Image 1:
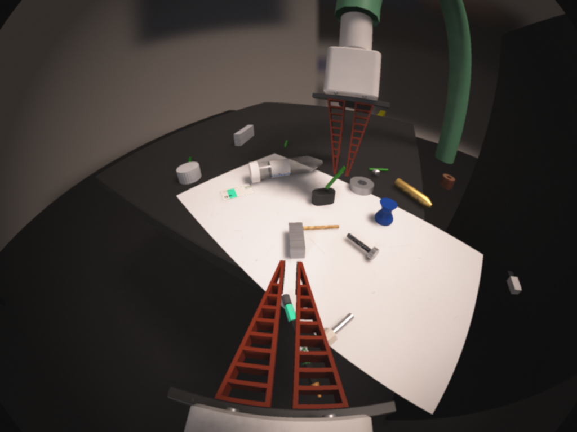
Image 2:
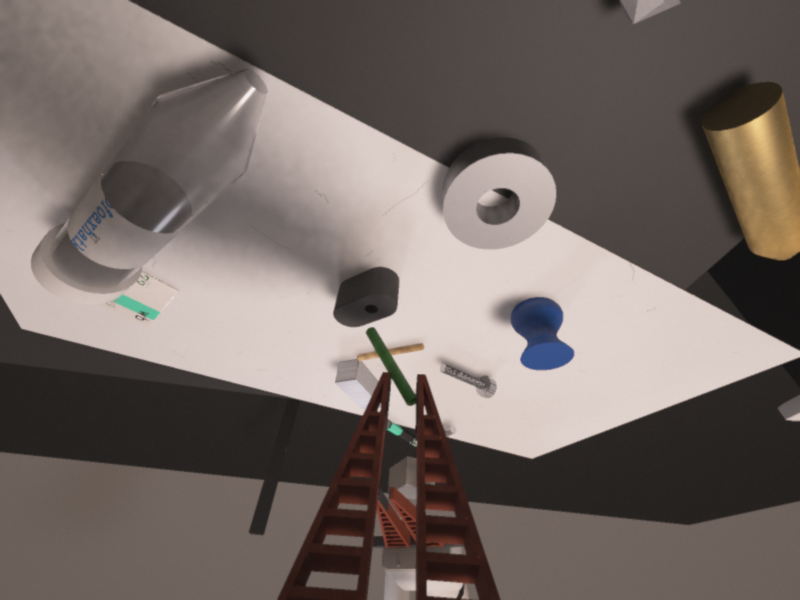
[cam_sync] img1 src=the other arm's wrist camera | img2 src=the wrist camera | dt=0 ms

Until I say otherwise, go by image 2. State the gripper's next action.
Tilt the held rod's rear end 31° left and 6° away from the camera, pivoting on its tip. Move the held rod 0.7 mm left and 5.6 mm towards the camera. Then guide it straight in.
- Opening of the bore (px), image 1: (326, 190)
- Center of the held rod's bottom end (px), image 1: (326, 187)
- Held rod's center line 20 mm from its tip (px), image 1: (335, 178)
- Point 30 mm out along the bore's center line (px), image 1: (328, 172)
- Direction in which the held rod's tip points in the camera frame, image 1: [-0.48, 0.57, 0.67]
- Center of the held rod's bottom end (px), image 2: (369, 329)
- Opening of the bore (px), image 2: (371, 309)
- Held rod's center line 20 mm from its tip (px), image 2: (388, 361)
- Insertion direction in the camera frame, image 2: [0.06, -0.74, 0.67]
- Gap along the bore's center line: 8.2 mm
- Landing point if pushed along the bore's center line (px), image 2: (371, 316)
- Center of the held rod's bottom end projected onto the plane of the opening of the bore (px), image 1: (325, 192)
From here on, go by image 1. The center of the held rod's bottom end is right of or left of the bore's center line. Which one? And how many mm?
Left, 1.0 mm
